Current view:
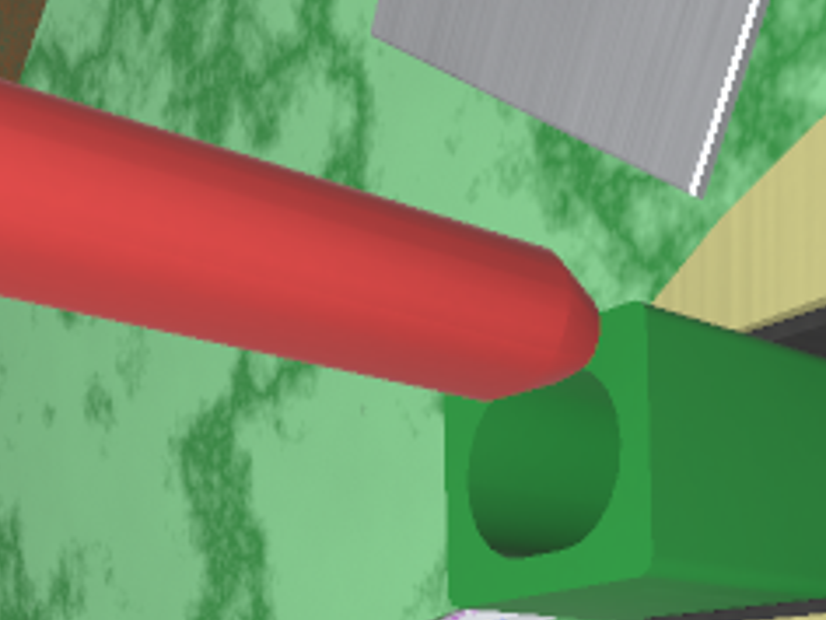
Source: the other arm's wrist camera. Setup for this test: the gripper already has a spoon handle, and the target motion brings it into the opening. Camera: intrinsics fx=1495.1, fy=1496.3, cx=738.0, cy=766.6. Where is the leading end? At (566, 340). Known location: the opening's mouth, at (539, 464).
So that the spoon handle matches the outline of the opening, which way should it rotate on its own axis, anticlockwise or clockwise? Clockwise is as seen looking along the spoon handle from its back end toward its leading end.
Clockwise
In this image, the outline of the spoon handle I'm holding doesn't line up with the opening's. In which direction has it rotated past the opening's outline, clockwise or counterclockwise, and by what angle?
Counterclockwise, 6°.
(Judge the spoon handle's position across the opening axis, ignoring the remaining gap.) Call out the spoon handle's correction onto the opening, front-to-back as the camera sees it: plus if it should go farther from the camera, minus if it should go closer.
+3.9 mm
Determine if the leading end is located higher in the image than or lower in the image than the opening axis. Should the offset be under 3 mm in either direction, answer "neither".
Higher
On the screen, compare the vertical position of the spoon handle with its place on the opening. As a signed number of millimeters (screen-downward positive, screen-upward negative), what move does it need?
+7.9 mm
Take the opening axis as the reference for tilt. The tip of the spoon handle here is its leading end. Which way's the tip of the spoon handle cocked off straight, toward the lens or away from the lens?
Toward
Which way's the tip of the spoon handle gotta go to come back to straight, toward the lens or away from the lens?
Away
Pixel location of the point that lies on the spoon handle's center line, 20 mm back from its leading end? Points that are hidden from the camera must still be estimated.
(256, 259)
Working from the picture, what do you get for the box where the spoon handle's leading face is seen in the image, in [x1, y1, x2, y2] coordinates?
[533, 295, 600, 383]
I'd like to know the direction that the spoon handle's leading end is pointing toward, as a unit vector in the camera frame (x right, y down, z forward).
[0.74, 0.02, 0.68]
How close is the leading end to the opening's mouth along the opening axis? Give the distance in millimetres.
2.9 mm
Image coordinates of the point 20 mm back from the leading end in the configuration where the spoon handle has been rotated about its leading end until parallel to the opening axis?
(269, 261)
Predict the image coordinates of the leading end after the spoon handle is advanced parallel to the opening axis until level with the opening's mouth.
(601, 349)
